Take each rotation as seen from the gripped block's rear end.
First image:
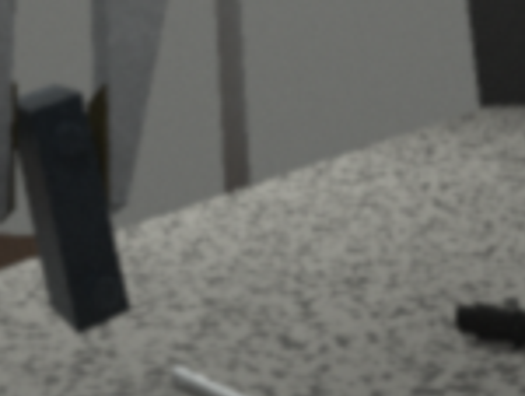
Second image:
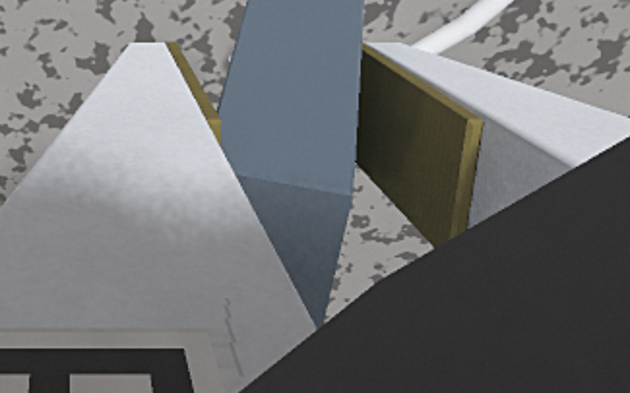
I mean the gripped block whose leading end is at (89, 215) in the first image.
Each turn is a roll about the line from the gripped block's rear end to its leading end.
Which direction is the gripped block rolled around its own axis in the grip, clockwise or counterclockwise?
clockwise
